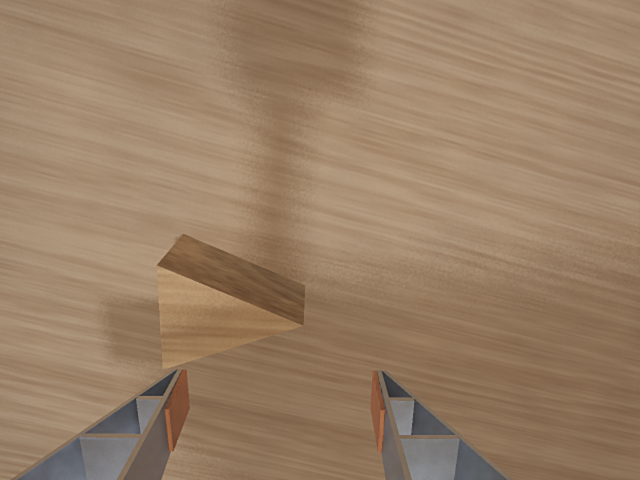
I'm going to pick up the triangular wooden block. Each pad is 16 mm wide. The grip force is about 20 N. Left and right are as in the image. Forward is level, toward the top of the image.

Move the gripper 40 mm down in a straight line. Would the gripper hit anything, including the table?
Yes.
